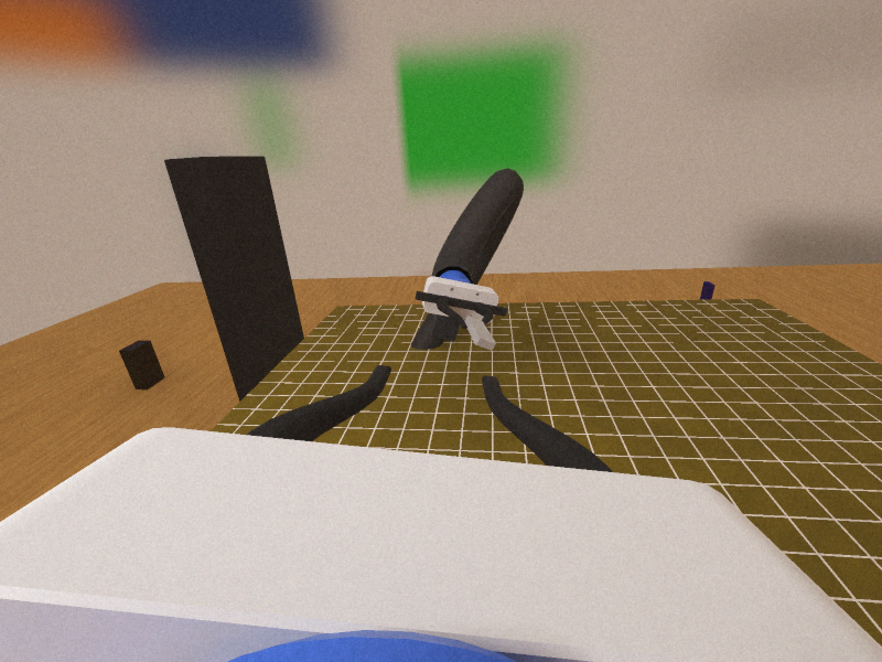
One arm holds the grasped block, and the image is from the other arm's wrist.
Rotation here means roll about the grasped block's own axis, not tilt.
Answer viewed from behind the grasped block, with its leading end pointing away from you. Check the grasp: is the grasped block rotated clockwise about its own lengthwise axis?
No

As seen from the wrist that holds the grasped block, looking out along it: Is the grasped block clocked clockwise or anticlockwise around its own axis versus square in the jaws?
Anticlockwise

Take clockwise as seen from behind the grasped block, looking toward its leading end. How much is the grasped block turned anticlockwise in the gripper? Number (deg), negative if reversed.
10

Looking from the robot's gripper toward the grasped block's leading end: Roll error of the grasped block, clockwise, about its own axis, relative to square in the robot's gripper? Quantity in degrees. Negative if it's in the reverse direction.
-10
